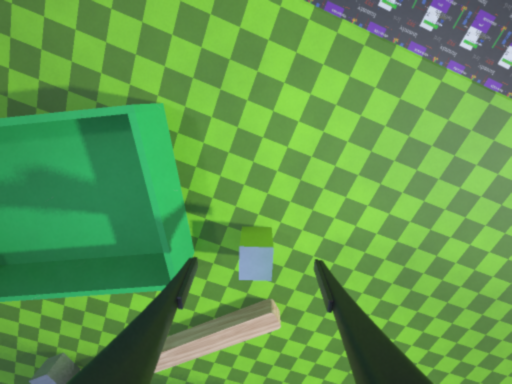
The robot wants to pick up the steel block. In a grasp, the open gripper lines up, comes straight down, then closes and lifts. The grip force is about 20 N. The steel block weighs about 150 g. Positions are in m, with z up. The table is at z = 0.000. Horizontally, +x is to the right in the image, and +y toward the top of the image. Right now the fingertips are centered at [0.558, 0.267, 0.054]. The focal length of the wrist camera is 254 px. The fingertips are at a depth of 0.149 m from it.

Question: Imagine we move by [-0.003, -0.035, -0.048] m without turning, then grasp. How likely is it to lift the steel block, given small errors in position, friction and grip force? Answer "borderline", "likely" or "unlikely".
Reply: borderline

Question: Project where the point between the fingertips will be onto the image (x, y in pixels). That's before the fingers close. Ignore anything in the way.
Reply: [253, 263]

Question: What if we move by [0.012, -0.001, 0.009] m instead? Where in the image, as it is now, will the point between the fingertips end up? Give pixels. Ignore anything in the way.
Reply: [277, 273]

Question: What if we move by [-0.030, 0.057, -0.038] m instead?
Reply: [210, 153]
